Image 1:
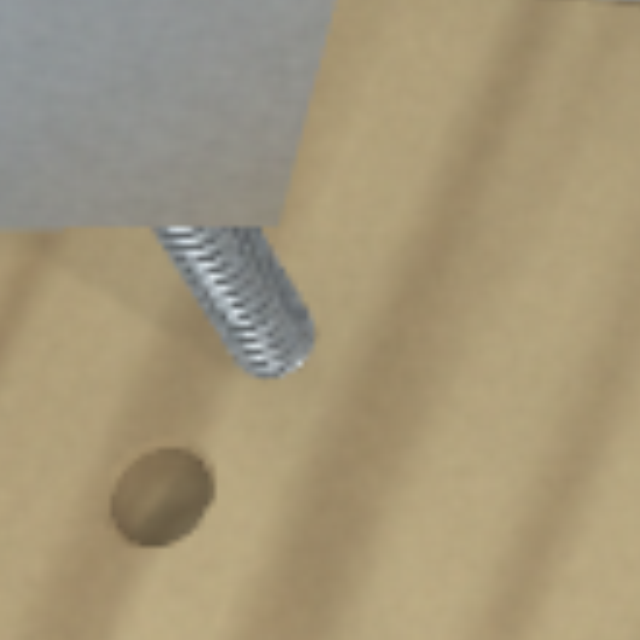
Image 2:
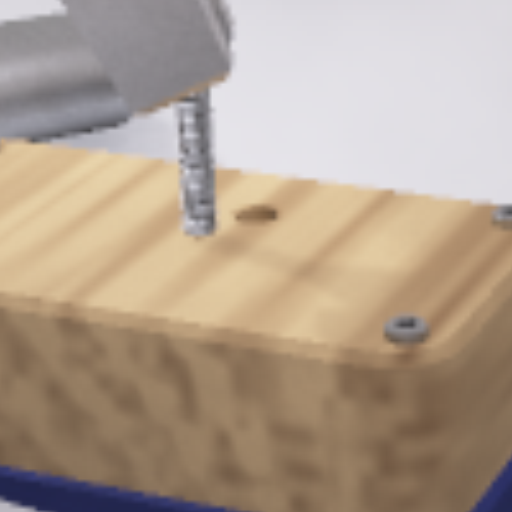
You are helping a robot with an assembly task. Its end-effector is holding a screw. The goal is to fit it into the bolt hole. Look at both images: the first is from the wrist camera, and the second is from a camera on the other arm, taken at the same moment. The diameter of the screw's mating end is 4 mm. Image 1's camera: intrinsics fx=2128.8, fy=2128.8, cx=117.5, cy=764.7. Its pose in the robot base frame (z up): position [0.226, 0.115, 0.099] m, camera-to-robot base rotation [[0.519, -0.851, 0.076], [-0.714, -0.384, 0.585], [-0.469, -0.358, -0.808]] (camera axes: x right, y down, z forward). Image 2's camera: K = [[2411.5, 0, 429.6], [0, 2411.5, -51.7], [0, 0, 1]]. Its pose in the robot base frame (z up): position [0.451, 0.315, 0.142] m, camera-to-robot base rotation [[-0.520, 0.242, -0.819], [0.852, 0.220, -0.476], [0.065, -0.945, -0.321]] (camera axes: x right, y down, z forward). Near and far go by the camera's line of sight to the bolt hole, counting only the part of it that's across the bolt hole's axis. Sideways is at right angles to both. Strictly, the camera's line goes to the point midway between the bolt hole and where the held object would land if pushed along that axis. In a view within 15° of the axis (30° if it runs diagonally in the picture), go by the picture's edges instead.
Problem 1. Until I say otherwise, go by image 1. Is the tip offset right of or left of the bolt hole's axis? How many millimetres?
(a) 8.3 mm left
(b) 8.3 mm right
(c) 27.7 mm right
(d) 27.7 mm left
b
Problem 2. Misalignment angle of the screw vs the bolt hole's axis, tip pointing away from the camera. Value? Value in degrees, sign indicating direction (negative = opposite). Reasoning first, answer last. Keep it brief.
If it were straight, the screw would be seen about 36° from end-on
It's seen about 39° from end-on
Its rear end leans 39 - 36 = 3° away from the camera, so its tip points toward the camera
Final answer: -3
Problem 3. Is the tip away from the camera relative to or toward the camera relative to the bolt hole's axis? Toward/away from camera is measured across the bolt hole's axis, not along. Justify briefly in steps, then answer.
Image 1: tip at (276, 344), bolt hole at (157, 493)
Image 2: tip at (200, 229), bolt hole at (256, 213)
Let g be the gap along the axis, d the offset away from image 1's camera, and s the offset to the right in image 1
s ≈ 8.3 mm
In image 1 it looks 1.6 mm out along the axis: 0.58 g + 0.81 d - 0.06 s = 1.6
In image 2 it looks -1.4 mm out along the axis: 0.92 g - 0.34 d - 0.18 s = -1.4
Solving: g = 0.8 mm, d = 2.0 mm
Final answer: away
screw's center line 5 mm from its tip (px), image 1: (238, 281)
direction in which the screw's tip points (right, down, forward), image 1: [0.39, 0.38, 0.84]
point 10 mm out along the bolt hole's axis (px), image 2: (252, 131)
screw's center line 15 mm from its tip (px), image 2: (193, 105)
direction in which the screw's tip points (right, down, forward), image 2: [0.02, 0.94, 0.33]
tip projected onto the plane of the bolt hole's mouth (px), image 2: (200, 236)
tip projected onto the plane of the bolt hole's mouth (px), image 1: (282, 353)
